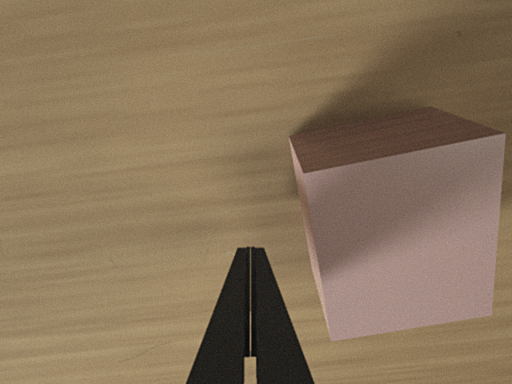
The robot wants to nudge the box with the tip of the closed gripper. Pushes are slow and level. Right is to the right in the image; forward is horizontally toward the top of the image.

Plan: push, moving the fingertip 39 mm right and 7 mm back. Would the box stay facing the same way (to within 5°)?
No

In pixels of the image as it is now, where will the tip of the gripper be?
(349, 272)

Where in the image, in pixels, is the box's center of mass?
(383, 219)

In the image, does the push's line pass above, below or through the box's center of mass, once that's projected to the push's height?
Below it

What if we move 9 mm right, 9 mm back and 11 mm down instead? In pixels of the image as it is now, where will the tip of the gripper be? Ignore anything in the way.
(272, 260)

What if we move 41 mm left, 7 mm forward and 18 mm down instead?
(153, 220)

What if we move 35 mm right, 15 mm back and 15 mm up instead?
(347, 316)
